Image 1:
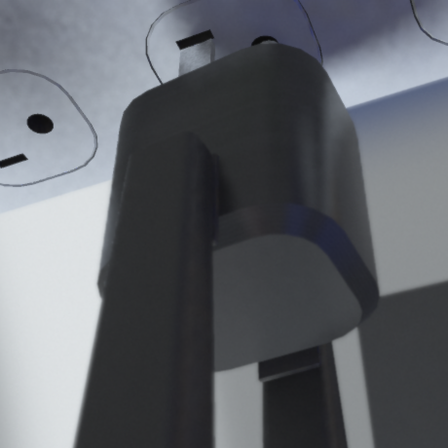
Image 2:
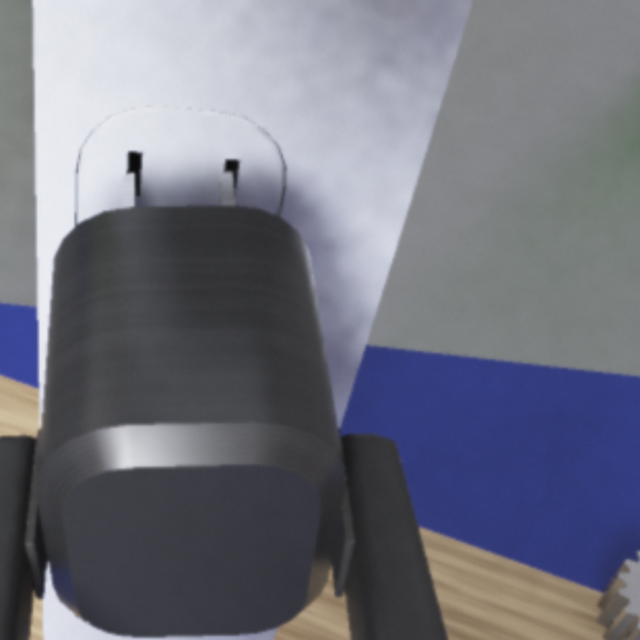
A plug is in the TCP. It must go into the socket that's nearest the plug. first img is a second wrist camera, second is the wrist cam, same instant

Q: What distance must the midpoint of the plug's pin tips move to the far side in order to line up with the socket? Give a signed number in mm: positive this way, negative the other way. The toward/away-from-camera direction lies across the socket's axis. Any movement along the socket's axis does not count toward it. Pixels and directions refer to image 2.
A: -0.9
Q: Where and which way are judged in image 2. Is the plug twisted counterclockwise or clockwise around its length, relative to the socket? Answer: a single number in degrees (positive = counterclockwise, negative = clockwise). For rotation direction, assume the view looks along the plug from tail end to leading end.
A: 5
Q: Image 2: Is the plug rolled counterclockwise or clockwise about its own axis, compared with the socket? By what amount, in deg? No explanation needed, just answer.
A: Counterclockwise, 5 degrees
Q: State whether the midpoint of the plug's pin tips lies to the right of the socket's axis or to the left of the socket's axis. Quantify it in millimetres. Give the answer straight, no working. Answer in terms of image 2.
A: Left, 0.1 mm
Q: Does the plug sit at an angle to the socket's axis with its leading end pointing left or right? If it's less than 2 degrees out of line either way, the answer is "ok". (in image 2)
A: ok
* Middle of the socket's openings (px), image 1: [234, 58]
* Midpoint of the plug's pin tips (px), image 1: [239, 62]
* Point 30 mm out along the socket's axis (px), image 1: [236, 175]
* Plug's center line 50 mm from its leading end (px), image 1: [239, 278]
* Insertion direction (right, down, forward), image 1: [-0.01, -0.78, 0.62]
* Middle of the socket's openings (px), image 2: [178, 209]
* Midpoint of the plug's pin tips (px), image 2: [177, 224]
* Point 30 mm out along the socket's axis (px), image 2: [179, 365]
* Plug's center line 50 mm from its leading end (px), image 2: [190, 516]
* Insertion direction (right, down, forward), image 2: [-0.01, -0.78, 0.62]
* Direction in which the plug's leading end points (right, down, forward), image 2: [-0.04, -0.78, 0.62]
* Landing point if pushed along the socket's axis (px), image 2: [177, 215]
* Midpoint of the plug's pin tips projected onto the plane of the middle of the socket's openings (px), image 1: [239, 56]
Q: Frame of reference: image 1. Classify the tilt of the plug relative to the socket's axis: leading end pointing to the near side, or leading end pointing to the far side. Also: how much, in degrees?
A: Far side, 1 degree
